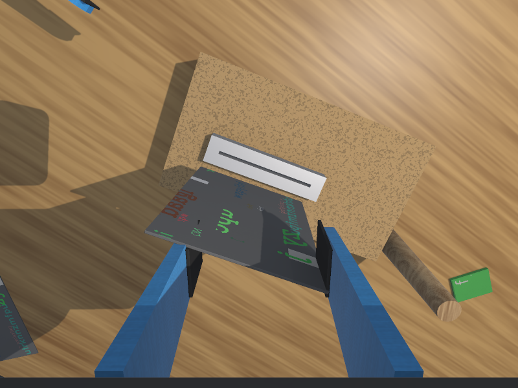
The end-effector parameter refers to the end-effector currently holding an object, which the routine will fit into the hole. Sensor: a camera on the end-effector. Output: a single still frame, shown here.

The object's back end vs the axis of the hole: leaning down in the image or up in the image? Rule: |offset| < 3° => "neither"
neither
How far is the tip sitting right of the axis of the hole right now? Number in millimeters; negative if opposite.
-8
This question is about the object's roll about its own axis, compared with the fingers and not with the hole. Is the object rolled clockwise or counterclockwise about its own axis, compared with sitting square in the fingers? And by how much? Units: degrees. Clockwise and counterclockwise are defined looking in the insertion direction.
20° clockwise
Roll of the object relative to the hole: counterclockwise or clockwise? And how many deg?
1° counterclockwise
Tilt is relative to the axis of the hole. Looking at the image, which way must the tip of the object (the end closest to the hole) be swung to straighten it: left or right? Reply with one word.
left
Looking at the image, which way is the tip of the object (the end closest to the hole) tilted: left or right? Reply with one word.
right
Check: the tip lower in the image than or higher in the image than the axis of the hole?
lower
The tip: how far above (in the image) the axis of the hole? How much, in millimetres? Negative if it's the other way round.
-3
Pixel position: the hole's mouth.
[265, 169]
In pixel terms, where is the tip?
[251, 184]
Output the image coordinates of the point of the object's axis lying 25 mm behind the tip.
[249, 199]
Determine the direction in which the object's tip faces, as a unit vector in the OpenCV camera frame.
[0.02, -0.28, 0.96]
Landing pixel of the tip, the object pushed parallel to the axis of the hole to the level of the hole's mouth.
[251, 174]
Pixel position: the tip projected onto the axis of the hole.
[267, 179]
